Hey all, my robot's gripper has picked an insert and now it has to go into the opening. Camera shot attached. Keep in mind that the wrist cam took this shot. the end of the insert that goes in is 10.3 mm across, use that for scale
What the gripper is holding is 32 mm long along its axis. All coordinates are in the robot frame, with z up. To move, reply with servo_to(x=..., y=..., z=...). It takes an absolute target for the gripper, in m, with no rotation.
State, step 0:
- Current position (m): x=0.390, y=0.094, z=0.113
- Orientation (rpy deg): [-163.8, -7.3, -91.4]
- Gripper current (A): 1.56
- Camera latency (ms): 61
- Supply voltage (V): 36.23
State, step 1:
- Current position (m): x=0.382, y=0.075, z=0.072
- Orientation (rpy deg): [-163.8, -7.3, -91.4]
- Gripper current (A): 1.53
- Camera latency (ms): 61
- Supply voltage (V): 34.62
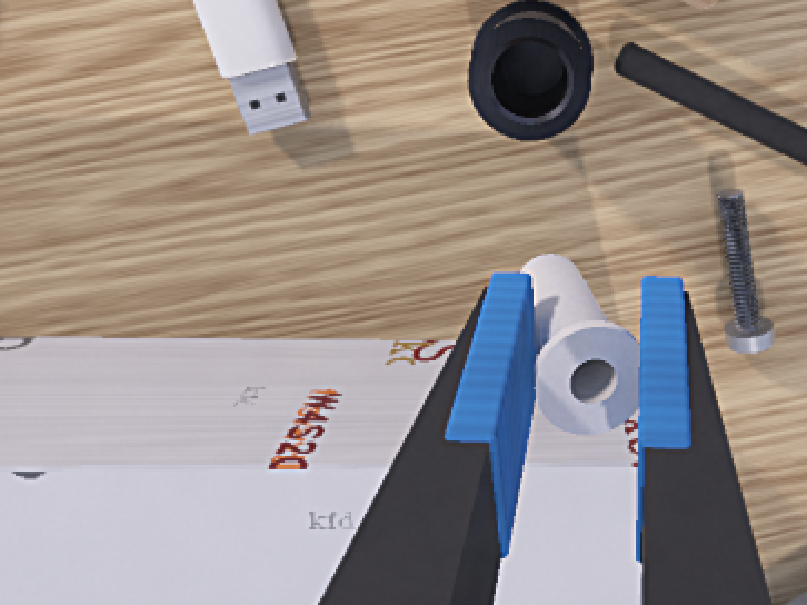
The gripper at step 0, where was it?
x=0.390, y=0.094, z=0.113

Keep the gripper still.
servo_to(x=0.382, y=0.075, z=0.072)
